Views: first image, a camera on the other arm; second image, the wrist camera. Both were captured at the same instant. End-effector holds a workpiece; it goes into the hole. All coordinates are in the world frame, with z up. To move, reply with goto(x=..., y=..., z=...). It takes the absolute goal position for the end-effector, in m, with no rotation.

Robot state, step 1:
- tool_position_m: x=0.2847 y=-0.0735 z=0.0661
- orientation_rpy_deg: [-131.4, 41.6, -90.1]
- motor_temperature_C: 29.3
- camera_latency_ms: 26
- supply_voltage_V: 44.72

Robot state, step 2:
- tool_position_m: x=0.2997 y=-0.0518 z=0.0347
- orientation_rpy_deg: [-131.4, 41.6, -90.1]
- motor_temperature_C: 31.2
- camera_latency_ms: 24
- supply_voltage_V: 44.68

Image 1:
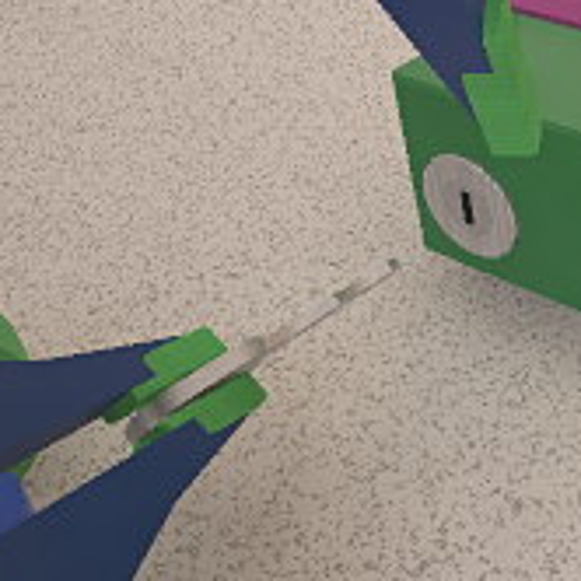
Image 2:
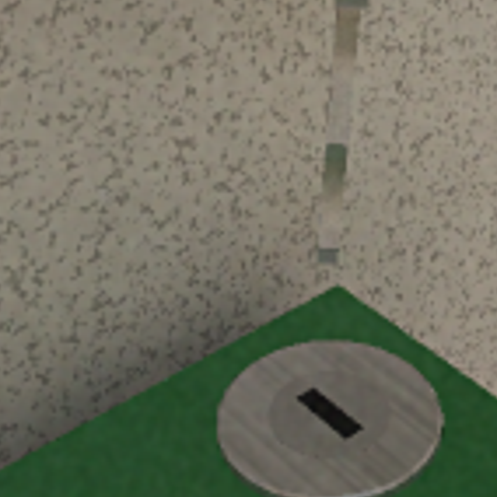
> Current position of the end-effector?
x=0.2997 y=-0.0518 z=0.0347
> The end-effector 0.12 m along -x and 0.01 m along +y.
goto(x=0.1797, y=-0.0418, z=0.0347)
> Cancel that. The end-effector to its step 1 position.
goto(x=0.2847, y=-0.0735, z=0.0661)
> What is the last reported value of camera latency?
24 ms
